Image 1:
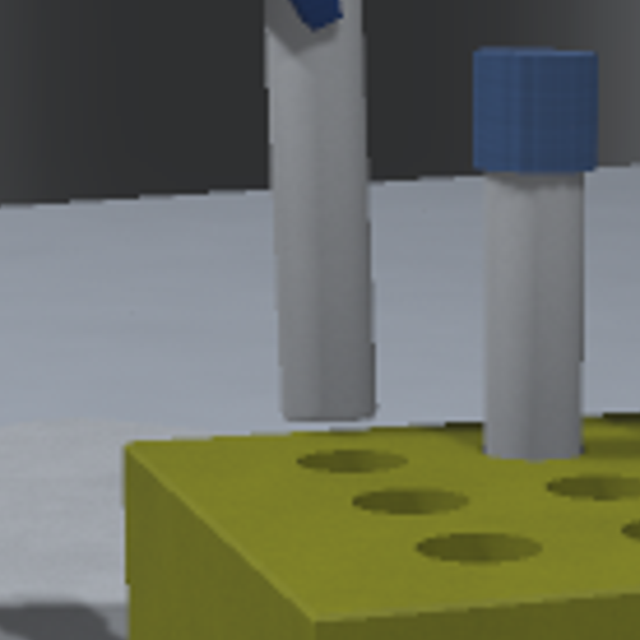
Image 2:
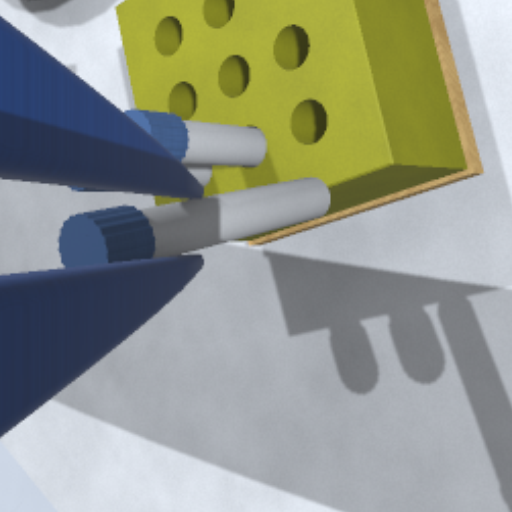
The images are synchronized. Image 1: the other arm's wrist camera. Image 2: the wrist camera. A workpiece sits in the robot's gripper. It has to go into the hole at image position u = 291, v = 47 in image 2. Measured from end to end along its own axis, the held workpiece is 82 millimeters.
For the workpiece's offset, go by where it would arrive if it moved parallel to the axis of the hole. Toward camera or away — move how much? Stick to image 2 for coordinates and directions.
14.9 mm away from the camera.

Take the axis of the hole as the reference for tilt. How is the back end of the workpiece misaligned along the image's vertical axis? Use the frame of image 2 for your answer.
Tilted down

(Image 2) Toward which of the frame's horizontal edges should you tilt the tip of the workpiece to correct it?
Toward the bottom edge

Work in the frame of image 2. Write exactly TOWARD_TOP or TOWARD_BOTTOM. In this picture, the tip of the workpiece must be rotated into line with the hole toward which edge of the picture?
TOWARD_BOTTOM

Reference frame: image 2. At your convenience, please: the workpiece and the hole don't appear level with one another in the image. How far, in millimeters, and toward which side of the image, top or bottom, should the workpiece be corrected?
Toward the top, 39.6 mm

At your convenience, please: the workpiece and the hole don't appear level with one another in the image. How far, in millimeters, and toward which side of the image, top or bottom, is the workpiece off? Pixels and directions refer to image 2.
Toward the bottom, 39.6 mm

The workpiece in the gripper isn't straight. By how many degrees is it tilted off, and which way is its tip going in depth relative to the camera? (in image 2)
3°, tip away from the camera
